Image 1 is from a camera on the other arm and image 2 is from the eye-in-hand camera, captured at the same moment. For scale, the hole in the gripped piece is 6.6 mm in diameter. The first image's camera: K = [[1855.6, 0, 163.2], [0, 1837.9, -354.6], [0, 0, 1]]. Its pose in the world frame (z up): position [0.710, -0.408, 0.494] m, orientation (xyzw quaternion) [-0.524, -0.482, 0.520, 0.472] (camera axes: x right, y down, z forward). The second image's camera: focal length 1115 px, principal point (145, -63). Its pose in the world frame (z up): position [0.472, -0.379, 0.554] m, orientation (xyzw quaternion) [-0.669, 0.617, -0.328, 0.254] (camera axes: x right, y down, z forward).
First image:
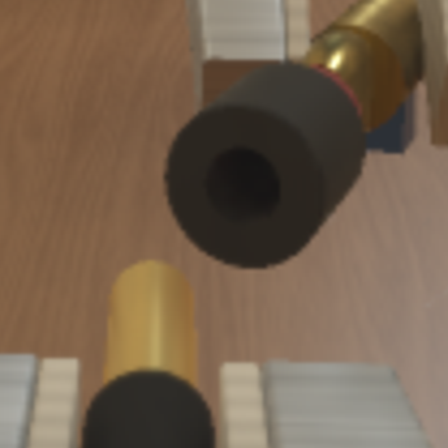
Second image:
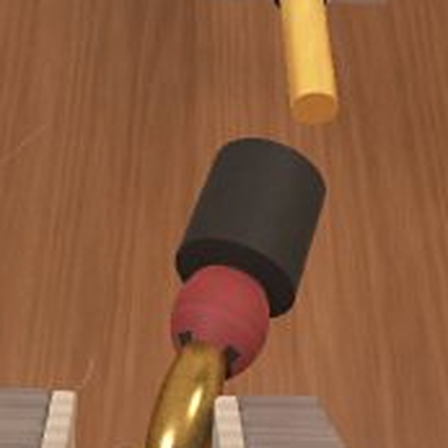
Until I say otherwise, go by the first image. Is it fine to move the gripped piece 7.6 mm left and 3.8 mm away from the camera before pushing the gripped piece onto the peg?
No. Tilt the gripped piece's rear end 19 deg left, pivoting on its leading end. Then make that move, and guide it straight on.

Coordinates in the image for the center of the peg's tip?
(151, 302)

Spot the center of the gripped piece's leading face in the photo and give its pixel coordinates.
(242, 186)

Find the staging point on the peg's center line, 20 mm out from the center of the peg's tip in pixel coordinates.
(154, 214)

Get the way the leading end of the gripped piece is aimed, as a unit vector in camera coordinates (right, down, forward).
[-0.33, 0.01, -0.94]

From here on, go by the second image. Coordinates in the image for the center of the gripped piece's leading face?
(269, 176)

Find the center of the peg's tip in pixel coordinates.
(314, 108)

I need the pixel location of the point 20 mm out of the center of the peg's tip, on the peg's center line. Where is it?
(330, 235)

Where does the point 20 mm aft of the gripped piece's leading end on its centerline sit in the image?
(221, 317)

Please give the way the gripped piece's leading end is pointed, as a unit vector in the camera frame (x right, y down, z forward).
[0.35, -0.61, 0.71]

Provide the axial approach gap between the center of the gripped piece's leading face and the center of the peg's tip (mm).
14.8

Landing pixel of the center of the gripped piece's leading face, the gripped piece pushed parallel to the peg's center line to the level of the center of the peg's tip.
(262, 85)

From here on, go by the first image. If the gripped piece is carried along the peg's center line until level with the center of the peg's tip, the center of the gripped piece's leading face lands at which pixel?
(250, 248)

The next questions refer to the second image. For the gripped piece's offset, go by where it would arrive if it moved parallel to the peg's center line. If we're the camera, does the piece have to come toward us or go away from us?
away from us
